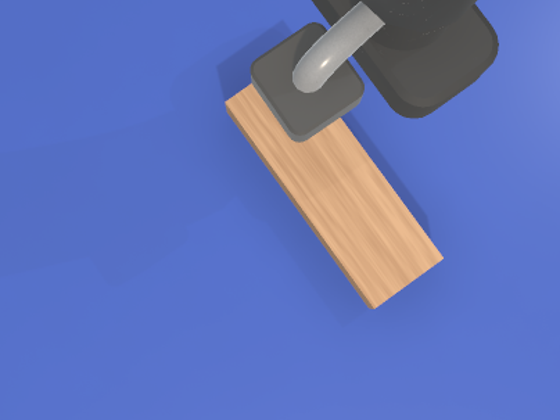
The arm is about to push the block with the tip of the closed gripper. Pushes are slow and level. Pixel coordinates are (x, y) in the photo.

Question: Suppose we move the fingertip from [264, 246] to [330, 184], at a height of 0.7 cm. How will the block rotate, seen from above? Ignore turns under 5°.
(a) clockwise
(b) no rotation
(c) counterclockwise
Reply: b
